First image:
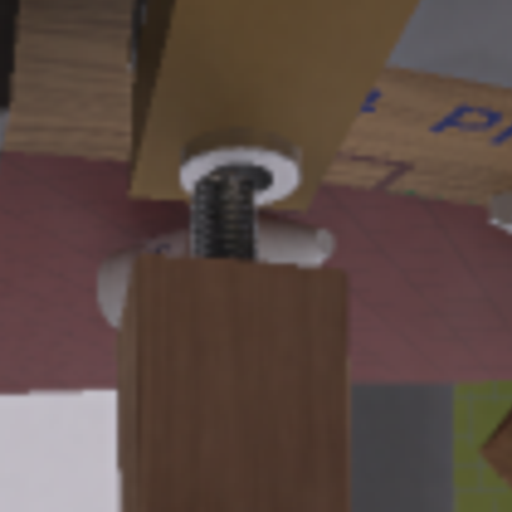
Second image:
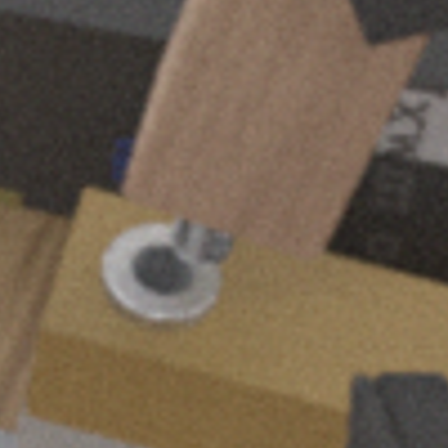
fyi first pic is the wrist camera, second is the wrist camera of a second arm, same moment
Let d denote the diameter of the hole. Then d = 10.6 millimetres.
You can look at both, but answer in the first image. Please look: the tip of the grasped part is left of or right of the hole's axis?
Left
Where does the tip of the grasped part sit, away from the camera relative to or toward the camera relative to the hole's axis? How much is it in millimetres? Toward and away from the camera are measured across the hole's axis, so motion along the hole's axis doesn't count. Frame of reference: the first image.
Toward, 5.0 mm
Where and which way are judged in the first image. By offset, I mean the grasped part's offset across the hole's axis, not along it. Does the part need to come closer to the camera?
No.
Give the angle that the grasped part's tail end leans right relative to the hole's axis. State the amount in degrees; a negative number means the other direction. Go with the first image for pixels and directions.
1
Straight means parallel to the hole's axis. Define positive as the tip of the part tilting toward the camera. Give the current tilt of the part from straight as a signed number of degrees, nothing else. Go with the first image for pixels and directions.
-4
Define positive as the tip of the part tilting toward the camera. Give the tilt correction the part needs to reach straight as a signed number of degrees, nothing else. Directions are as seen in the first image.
4
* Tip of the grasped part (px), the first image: [223, 188]
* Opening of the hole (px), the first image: [240, 179]
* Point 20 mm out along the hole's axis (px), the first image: [240, 294]
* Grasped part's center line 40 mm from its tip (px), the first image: [228, 431]
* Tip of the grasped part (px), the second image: [199, 243]
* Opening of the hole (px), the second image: [163, 269]
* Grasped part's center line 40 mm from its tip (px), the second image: [279, 65]
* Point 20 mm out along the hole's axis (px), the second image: [187, 186]
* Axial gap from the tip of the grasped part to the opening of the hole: 4.3 mm
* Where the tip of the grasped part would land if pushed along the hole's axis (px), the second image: [194, 260]
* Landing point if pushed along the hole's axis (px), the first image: [223, 164]
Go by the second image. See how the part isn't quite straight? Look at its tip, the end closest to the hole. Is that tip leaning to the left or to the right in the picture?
Left
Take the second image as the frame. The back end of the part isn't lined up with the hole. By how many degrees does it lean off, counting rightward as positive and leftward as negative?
+5°
